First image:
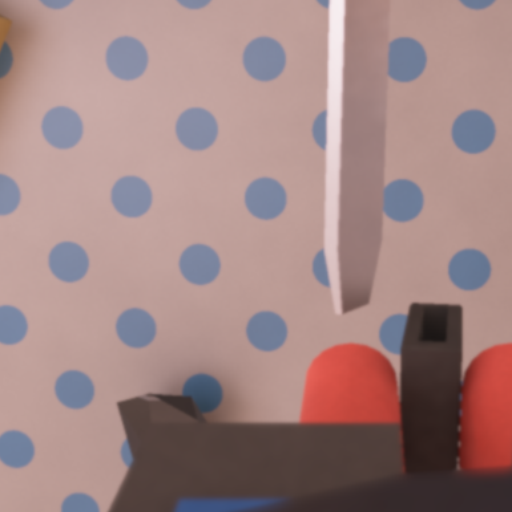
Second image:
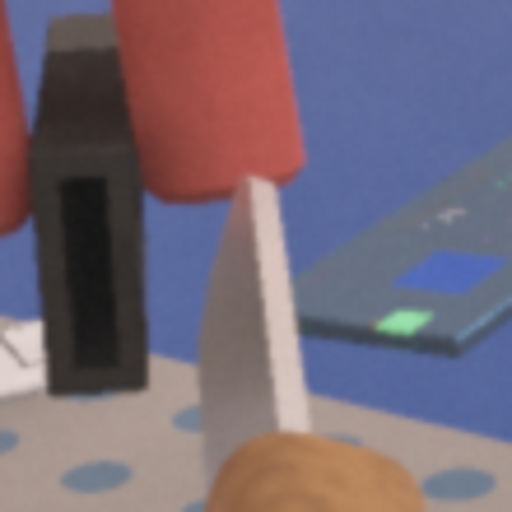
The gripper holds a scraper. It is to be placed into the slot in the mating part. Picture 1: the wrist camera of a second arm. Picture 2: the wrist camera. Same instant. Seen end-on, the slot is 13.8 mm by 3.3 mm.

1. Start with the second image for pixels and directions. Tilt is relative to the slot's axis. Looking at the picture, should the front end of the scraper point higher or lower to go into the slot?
lower
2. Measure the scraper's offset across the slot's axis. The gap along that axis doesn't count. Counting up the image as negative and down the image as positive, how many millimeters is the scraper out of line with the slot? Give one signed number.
-4 mm
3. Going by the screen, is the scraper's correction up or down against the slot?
The correction is down on the screen.
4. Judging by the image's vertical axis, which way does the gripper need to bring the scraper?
Down
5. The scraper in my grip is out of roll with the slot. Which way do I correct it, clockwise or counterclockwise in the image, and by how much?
Counterclockwise, by 20°.
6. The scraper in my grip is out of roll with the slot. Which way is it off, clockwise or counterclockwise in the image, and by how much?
Clockwise, by 20°.
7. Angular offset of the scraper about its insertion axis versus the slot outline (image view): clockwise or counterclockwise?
clockwise
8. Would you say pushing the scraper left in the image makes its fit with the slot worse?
No
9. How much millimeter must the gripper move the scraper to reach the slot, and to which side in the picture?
10 mm to the left
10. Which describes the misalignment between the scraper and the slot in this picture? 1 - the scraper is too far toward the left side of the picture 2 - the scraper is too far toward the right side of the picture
2
